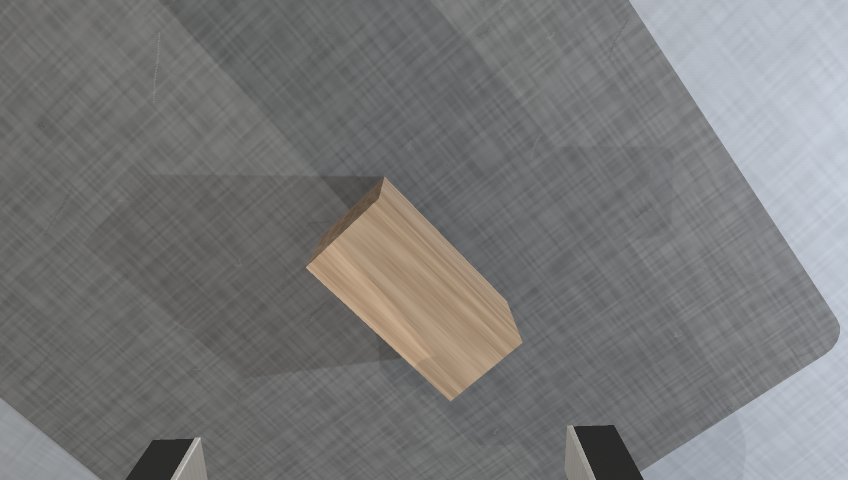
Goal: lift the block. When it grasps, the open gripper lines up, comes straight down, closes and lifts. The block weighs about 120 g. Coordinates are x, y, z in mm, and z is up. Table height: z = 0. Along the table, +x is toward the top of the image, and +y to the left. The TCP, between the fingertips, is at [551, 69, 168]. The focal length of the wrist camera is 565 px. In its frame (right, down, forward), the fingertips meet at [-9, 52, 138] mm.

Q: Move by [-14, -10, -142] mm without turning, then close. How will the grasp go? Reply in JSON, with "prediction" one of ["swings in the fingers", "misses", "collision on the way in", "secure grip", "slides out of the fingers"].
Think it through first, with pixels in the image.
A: Open fingertips: [331, 288] and [510, 282]
Their height above the table: 26 mm
Way in: clear.
The fingers overlap it by 22 mm from their tips.
Width at the pads: 70 mm
Once gripped, the pads press on it about 20° from head-on.
Weight: about 120 g
Center of mass: [416, 286], 1 mm horizontally from the middle of where it's gripped
The pads can hold that.
Answer: {"prediction": "secure grip"}
